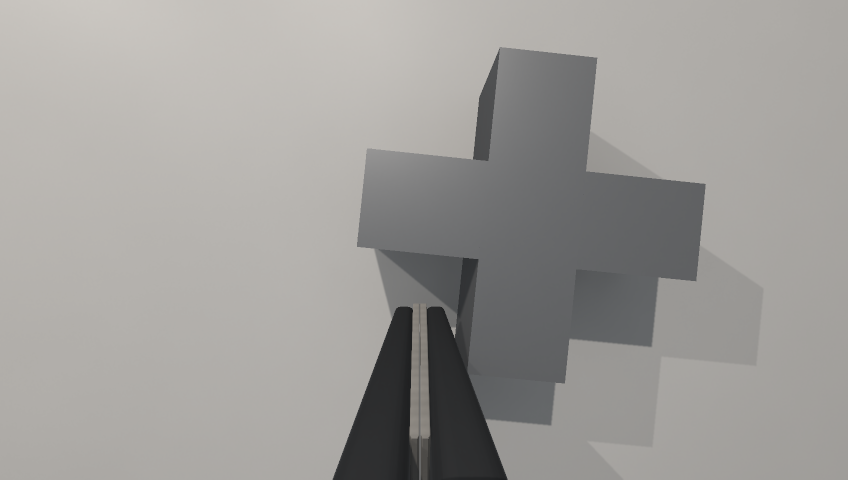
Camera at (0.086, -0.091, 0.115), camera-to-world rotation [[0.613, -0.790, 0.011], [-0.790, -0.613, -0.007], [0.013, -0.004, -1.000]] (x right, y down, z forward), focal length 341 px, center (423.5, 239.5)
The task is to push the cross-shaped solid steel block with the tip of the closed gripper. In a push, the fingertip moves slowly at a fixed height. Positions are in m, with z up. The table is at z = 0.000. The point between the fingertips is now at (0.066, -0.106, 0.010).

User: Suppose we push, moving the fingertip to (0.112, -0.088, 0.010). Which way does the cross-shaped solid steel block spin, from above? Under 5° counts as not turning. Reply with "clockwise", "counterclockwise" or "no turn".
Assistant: clockwise

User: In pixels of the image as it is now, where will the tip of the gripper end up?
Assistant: (466, 169)

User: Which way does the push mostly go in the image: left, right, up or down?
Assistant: up
